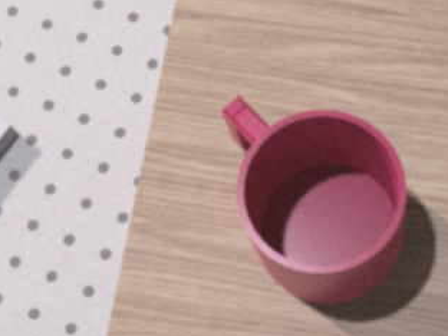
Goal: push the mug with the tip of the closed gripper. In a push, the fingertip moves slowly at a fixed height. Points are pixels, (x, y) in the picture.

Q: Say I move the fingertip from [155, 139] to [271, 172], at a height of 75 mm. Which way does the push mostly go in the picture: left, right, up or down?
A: right

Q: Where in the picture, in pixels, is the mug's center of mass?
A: [318, 206]

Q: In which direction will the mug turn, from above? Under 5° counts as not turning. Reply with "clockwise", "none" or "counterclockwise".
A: none
